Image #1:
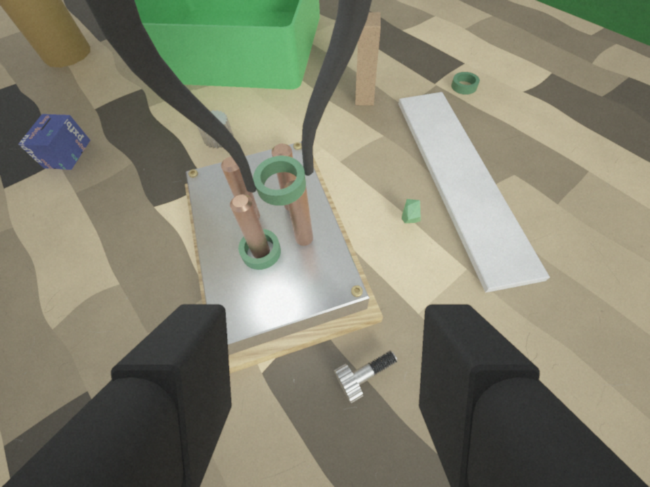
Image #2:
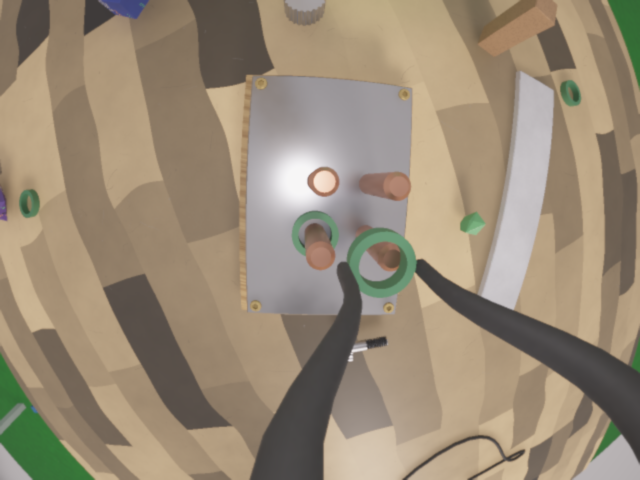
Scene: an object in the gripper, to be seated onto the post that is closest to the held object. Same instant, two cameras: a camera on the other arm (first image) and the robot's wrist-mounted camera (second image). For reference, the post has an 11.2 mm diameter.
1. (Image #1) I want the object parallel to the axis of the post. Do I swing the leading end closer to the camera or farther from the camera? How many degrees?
Closer, 2 deg
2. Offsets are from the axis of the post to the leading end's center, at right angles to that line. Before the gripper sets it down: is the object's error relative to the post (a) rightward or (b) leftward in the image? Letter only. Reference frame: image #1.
b
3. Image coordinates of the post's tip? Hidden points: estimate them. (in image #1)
(294, 185)
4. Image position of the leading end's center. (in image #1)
(281, 185)
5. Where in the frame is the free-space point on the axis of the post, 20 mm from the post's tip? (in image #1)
(289, 156)
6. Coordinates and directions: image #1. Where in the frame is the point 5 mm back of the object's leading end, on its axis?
(279, 179)
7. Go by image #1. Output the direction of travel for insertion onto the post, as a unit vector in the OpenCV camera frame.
[0.04, 0.51, 0.86]
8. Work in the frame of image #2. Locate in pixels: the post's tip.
(392, 259)
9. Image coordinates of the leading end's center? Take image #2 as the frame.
(378, 259)
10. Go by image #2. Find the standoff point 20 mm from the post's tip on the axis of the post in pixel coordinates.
(411, 275)
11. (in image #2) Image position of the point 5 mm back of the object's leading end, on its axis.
(381, 263)
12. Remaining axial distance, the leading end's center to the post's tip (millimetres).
2 mm
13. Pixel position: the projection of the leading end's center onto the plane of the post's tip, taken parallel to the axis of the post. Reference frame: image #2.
(377, 257)
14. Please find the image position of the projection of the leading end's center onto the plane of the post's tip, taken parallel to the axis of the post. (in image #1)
(282, 188)
